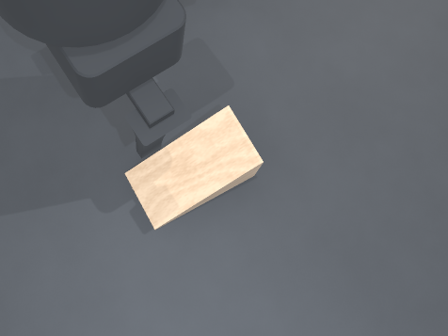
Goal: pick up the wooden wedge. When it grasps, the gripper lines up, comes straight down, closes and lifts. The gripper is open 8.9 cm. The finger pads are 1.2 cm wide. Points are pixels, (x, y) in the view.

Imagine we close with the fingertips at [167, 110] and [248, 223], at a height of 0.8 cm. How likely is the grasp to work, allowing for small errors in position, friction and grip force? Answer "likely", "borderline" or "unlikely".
likely
